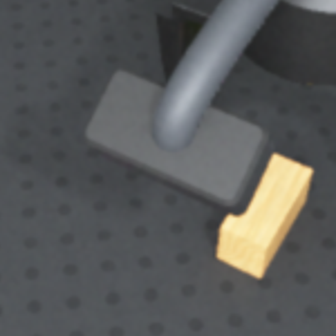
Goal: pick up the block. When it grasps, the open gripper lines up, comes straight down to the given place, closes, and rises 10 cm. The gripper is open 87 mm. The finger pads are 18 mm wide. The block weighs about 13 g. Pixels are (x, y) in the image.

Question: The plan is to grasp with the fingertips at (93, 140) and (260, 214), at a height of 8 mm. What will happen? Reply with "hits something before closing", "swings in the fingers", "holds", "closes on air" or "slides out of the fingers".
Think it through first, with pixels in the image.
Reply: Way in: a finger hits the block at (256, 212).
Answer: hits something before closing
